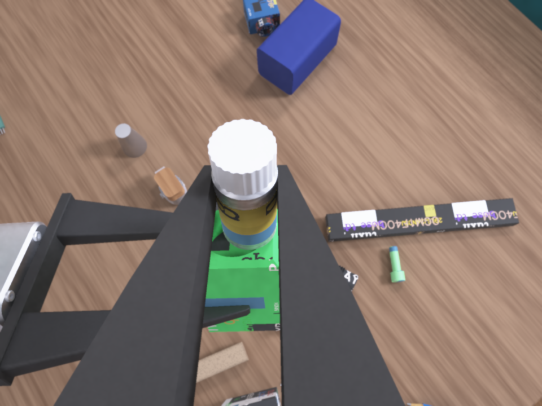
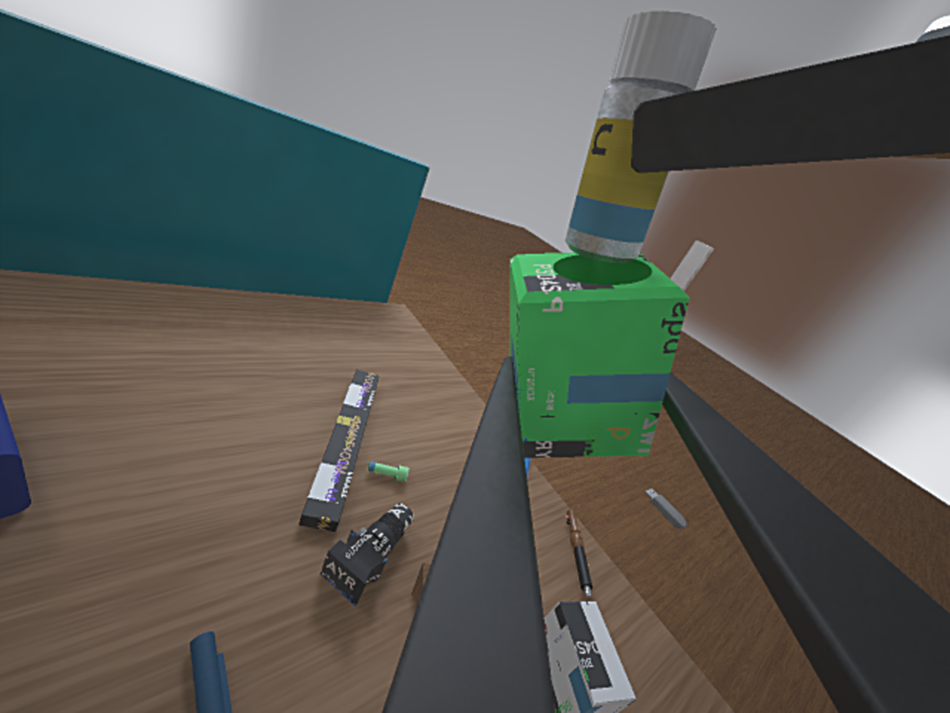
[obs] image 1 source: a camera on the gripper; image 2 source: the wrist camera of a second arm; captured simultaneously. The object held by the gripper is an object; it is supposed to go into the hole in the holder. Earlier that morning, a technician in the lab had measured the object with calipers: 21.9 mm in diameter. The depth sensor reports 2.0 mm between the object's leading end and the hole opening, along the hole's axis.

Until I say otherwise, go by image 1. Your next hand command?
Swing the object's rear end 11.9° away from the camera, pivoting on its leading end. Shift the object 6.1 mm left. Then guide it straight in.
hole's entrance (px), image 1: (235, 229)
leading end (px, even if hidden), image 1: (249, 227)
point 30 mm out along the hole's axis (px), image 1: (225, 178)
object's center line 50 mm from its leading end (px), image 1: (243, 154)
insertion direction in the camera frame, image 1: [0.06, 0.67, 0.74]
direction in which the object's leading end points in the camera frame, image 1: [0.00, 0.50, 0.86]
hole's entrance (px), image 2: (601, 267)
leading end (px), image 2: (599, 254)
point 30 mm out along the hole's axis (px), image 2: (615, 151)
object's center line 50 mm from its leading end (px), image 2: (661, 49)
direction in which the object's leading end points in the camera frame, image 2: [-0.16, 0.87, 0.47]
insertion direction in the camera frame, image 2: [0.04, 0.85, 0.52]
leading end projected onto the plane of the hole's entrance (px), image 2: (598, 260)
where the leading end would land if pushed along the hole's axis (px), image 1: (250, 230)

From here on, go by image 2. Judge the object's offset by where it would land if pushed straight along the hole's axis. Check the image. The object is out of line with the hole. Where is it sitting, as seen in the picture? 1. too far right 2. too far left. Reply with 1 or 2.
2

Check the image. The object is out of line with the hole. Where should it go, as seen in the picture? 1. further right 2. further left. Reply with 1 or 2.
1
